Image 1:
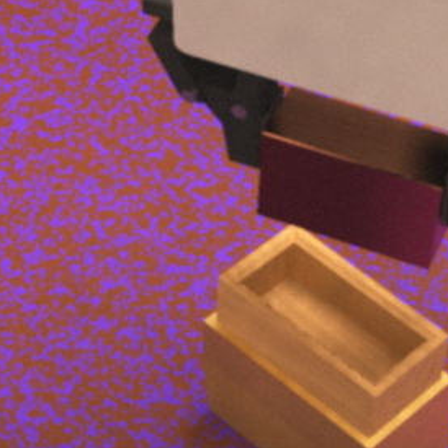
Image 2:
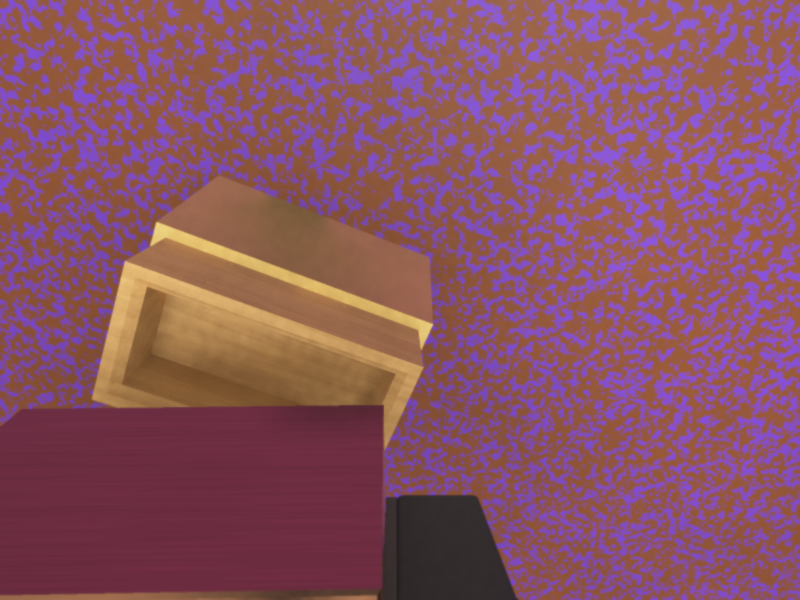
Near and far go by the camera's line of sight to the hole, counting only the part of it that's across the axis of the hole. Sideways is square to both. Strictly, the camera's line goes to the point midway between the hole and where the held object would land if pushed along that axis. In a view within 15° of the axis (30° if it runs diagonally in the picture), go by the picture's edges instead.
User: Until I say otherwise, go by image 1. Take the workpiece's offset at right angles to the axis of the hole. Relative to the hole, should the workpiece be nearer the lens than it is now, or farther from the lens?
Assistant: Nearer
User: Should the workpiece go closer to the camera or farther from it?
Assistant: Closer
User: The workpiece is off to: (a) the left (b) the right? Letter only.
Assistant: b
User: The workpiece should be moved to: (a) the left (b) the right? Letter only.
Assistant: a
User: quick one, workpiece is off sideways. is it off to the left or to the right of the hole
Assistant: to the right
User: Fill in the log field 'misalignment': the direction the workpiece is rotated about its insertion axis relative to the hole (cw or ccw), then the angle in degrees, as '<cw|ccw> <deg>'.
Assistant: ccw 22
